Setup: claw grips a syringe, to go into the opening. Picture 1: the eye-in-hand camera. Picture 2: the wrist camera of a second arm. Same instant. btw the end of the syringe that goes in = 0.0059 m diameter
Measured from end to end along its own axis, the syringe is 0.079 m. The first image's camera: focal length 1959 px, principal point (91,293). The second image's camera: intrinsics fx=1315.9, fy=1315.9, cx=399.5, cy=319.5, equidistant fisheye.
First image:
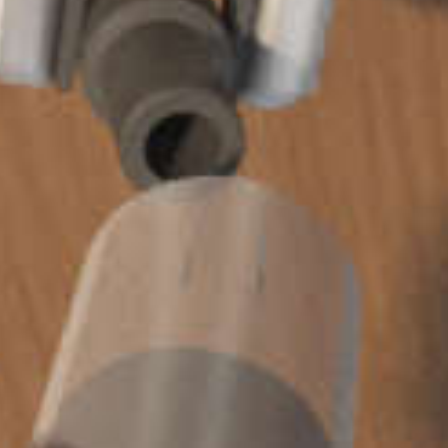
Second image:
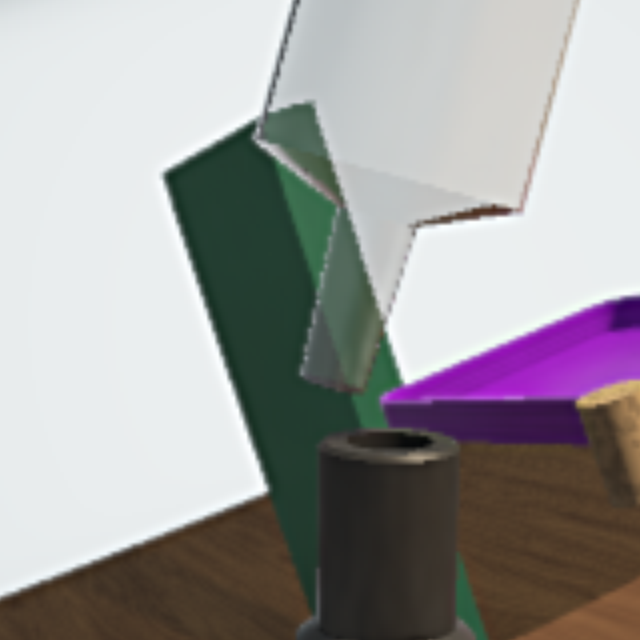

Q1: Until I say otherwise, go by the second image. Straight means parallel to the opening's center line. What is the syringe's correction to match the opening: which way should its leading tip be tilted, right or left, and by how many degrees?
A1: Right, 14 degrees

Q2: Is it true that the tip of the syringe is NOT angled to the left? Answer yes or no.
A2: no

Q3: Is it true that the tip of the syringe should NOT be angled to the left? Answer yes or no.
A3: yes

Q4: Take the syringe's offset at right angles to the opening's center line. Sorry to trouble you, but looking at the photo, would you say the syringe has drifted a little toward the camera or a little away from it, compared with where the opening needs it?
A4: away

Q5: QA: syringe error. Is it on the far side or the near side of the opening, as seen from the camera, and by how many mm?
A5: Far side, 2.6 mm

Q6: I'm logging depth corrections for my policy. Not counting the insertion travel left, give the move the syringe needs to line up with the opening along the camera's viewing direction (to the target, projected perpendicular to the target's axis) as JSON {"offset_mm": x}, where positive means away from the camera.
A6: {"offset_mm": -2.6}

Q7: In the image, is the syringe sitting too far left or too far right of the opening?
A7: Left

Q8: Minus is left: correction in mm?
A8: 4.1 mm

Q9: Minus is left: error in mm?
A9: -4.1 mm
